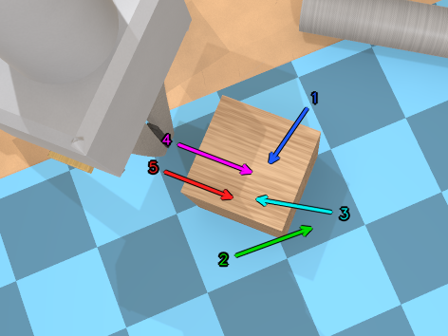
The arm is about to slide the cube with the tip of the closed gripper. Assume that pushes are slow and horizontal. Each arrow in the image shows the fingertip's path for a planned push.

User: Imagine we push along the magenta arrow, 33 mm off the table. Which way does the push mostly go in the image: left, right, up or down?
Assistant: right

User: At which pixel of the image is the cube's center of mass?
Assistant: (255, 172)

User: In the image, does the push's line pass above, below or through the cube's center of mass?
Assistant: Through it

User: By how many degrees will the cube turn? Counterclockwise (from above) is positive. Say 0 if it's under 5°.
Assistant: 0
